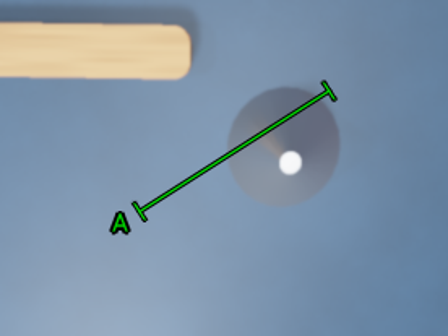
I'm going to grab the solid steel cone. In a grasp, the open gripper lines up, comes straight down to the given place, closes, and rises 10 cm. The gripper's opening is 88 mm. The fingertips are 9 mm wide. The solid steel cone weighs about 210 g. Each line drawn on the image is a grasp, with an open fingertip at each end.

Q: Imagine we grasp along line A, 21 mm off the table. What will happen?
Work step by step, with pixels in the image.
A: Open fingertips: [139, 211] and [329, 90]
Way in: clear.
The fingers overlap it by 7 mm from their tips.
They only catch its edge, so the first finger pushes it aside.
Answer: A finger catches its edge, and pushes it aside.
